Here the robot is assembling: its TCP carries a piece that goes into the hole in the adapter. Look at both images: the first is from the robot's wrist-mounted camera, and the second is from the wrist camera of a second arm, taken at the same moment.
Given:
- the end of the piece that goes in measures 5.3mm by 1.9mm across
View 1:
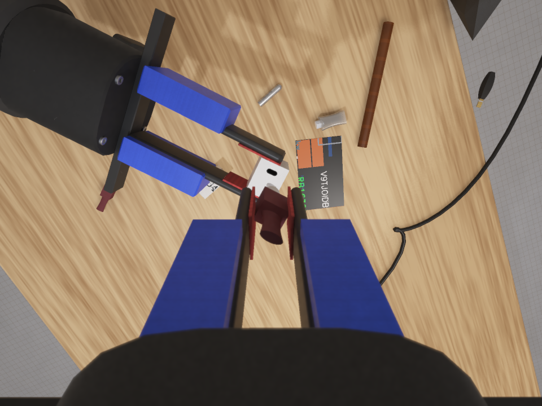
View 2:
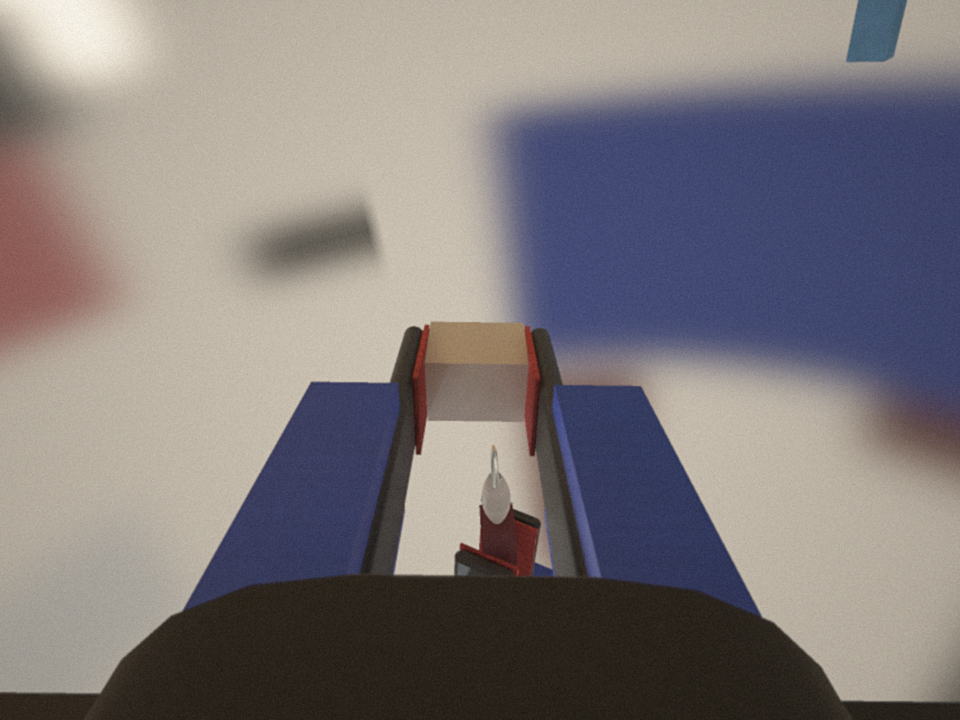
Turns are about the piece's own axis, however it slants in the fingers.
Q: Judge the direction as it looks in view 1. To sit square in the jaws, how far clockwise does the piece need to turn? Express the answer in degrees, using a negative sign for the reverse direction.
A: -28
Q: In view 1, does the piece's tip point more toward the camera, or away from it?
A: away
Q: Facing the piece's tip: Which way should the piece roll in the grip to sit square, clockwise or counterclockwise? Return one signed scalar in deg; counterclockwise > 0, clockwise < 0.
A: -28
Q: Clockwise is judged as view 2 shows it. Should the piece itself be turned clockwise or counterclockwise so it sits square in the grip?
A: clockwise
